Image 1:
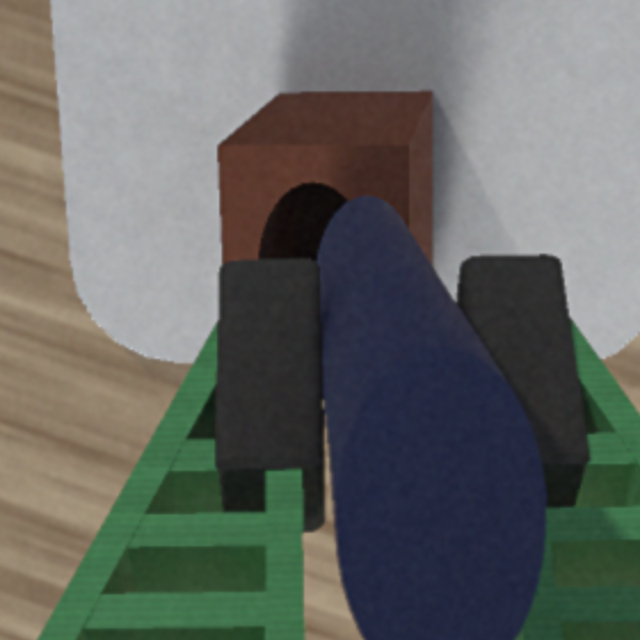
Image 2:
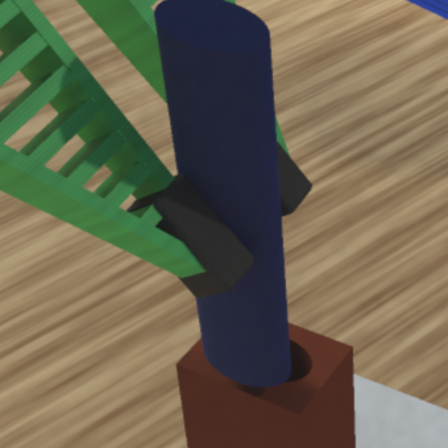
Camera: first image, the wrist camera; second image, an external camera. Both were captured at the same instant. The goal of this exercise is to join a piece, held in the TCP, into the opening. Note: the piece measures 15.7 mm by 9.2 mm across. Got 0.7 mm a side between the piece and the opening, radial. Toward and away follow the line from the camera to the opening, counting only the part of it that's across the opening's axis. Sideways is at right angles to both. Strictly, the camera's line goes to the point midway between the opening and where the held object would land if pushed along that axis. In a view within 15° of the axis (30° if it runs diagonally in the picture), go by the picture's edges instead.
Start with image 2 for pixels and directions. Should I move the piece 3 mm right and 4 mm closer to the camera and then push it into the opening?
Not yet. That move goes the wrong way. Tilt the piece's back end 10° farther from the camera, pivoting on its tip. Shift the piece 3 mm right and 4 mm farther from the camera. Then guide it straight in.
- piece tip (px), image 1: x=367, y=284
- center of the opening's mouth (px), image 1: x=314, y=274
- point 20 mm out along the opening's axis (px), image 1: x=280, y=337
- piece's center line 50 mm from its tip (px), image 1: x=408, y=420
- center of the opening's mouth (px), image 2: x=265, y=355
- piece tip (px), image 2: x=246, y=358
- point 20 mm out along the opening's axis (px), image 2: x=257, y=262
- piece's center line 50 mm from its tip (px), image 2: x=223, y=135
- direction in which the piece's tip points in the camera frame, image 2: [0.00, 0.71, 0.70]
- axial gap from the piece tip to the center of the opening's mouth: 4 mm
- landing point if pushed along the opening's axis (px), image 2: x=248, y=375
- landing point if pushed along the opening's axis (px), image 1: x=371, y=274
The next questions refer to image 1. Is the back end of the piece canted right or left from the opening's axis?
right
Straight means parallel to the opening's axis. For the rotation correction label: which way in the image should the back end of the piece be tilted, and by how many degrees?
Left, 5°
